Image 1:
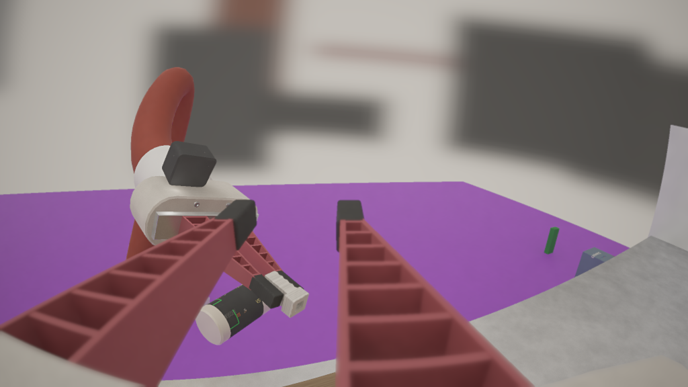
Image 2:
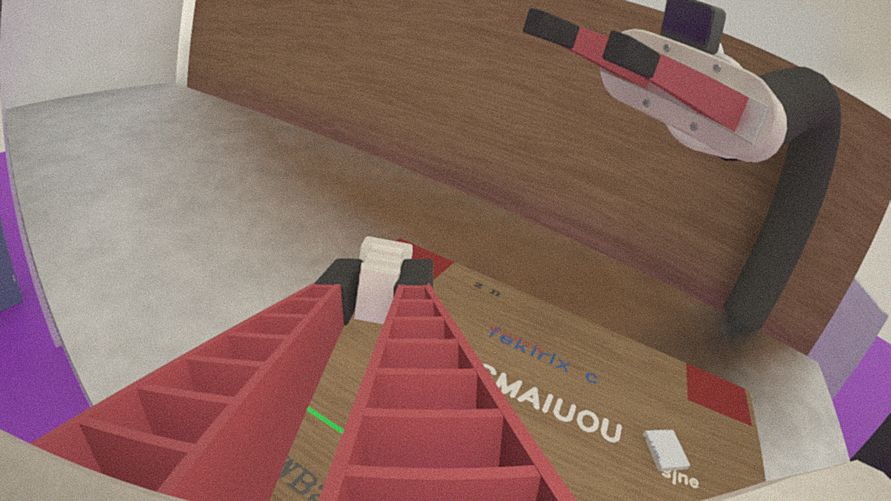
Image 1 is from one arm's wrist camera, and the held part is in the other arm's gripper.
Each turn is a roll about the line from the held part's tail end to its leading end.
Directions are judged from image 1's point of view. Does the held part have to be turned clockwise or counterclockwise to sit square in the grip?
clockwise
